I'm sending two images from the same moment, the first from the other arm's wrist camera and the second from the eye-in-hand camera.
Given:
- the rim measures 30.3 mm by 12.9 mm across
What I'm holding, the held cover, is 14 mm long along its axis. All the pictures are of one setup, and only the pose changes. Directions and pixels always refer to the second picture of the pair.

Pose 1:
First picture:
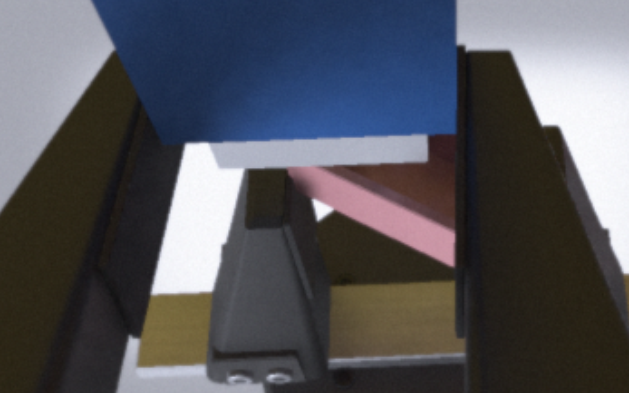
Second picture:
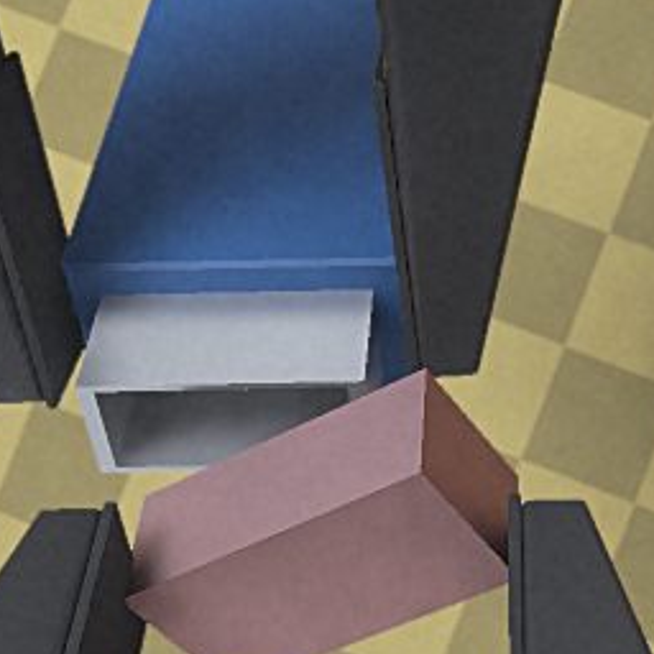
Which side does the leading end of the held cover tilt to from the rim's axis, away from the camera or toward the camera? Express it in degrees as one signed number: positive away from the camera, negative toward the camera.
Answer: 0.0
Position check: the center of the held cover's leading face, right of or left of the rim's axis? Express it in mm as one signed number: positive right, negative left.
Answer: 11.3
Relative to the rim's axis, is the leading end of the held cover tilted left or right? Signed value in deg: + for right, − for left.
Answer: 0.0
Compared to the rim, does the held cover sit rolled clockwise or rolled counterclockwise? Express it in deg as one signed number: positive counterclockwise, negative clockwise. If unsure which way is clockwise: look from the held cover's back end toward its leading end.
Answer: 29.4
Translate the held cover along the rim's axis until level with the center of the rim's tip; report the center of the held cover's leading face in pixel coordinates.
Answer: (337, 424)

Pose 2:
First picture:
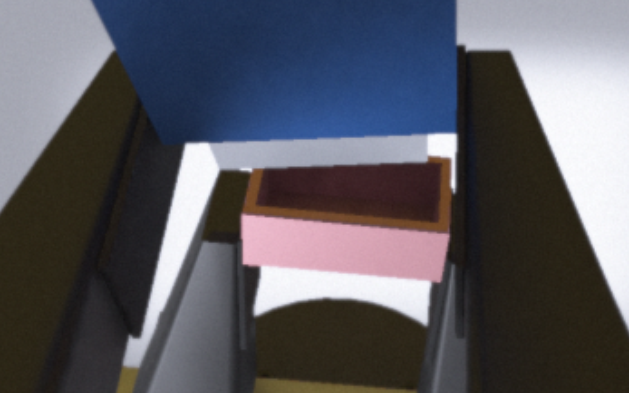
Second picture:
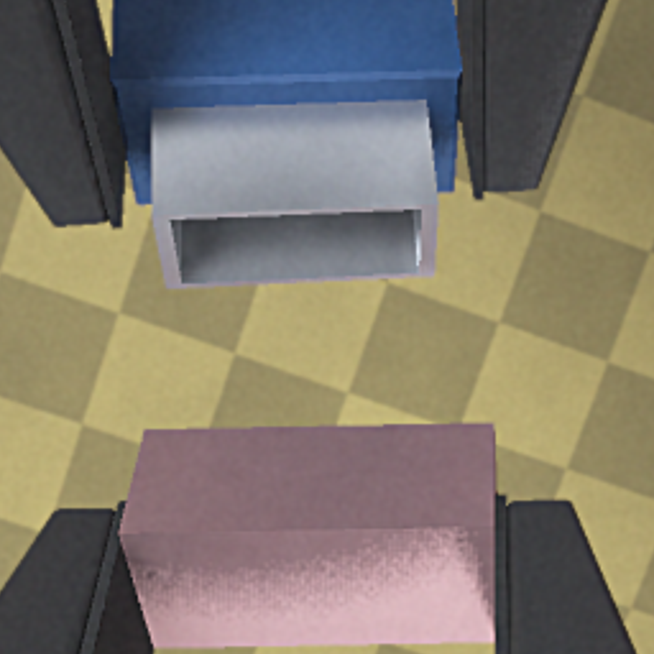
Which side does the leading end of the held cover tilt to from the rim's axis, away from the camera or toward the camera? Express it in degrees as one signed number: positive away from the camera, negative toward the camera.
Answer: 14.5
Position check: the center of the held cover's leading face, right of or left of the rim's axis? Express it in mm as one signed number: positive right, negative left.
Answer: 1.6
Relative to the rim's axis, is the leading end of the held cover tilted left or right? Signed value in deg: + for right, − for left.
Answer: 7.4
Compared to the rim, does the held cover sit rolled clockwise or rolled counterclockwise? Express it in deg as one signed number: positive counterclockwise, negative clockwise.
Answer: 4.9
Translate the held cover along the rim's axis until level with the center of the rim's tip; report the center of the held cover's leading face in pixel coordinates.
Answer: (315, 268)

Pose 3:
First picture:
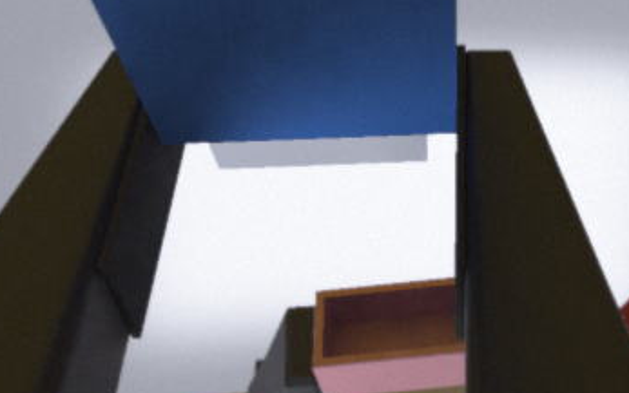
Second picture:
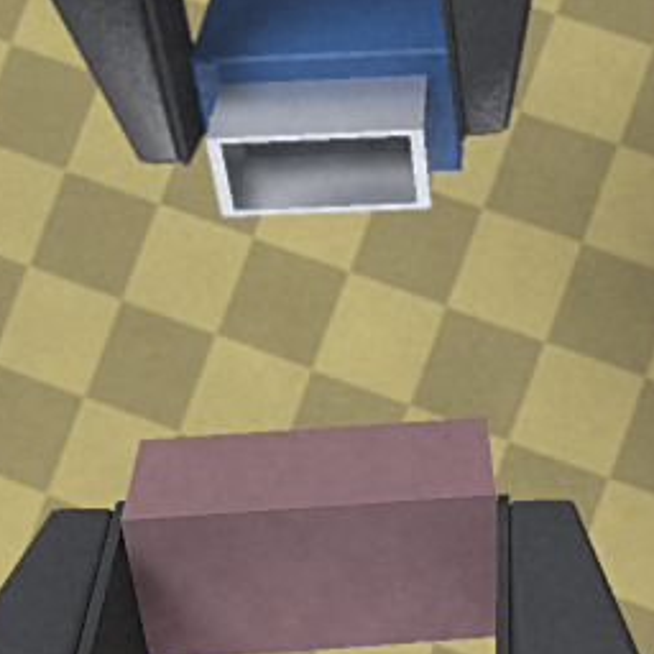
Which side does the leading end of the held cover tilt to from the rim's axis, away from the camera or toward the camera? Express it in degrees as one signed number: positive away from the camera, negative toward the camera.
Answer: 10.7
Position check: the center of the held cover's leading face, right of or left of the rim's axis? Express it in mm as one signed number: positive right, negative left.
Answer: 5.9
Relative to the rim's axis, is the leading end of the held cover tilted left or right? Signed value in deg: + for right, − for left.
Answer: -2.2
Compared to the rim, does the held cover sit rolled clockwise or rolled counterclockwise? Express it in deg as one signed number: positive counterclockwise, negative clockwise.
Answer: -1.5
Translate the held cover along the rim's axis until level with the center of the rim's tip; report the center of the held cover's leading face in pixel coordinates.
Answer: (369, 135)
